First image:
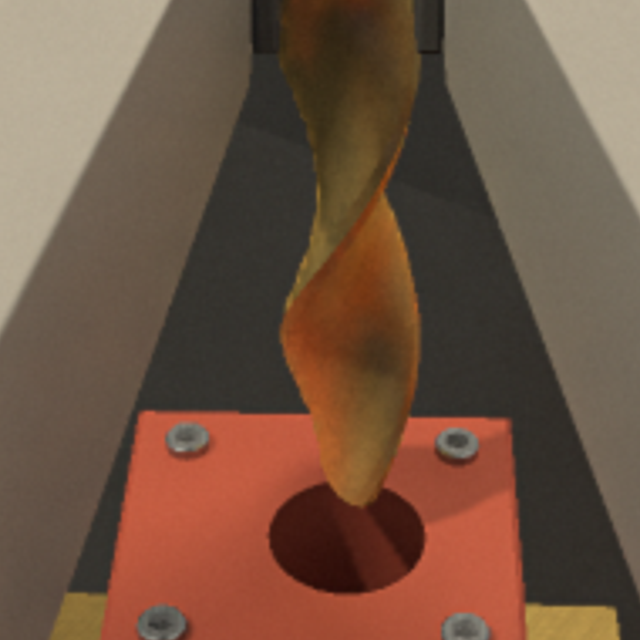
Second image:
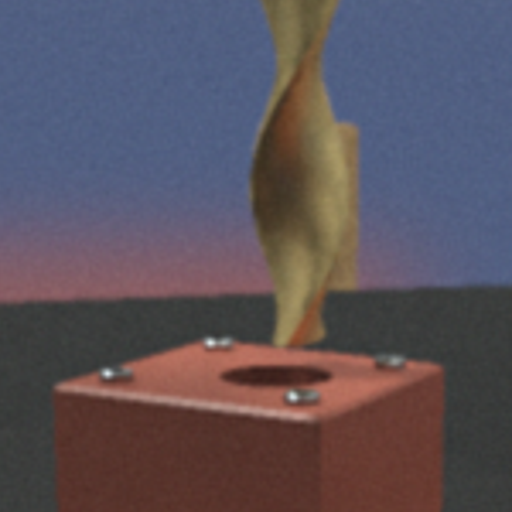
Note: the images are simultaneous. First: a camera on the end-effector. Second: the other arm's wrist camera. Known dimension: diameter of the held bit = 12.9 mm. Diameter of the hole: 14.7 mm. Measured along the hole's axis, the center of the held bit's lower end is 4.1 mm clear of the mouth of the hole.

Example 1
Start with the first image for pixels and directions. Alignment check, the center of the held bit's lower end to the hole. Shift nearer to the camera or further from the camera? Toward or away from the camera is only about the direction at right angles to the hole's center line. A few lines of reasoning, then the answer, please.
The first image: leading end at [350, 459], hole at [347, 535]
The second image: leading end at [299, 338], hole at [276, 375]
Let g be the gap along the axis, d the offset away from the first image's camera, and s the offset to the right in the first image
s ≈ 0.4 mm
In the first image it looks 6.9 mm out along the axis: 0.73 g + 0.68 d = 6.9
In the second image it looks 5.0 mm out along the axis: 0.98 g + 0.18 d - 0.1 s = 5.0
Solving: g = 4.1 mm, d = 5.8 mm
Answer: Nearer

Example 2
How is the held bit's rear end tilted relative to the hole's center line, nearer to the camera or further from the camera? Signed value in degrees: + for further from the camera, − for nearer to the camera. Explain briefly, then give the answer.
Leading end at [350, 459]
30 mm back along its center line: [348, 193]
If it were straight, that would be at [348, 193]
The difference has a component of 0.0 px nearer to the camera
At about 6.39 px/mm, that's 0.0 / 6.39 = 0.0 mm
Its rear end leans asin(0.0 / 30) = 0° that way
Answer: 0

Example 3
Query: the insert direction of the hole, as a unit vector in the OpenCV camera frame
[0.02, 0.92, 0.40]

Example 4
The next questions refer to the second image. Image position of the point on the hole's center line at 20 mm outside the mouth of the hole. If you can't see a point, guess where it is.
[275, 221]

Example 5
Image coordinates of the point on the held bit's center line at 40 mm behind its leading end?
[298, 28]

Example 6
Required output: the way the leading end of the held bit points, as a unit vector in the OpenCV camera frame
[-0.02, 0.98, 0.21]

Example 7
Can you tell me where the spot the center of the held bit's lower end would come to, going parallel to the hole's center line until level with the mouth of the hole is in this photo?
[299, 368]

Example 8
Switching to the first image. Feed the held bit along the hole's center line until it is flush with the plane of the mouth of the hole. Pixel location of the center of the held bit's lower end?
[351, 492]

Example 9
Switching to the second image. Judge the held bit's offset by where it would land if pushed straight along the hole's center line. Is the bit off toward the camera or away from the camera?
away from the camera

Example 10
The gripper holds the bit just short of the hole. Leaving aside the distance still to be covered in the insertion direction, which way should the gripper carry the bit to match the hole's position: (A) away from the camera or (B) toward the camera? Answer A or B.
B
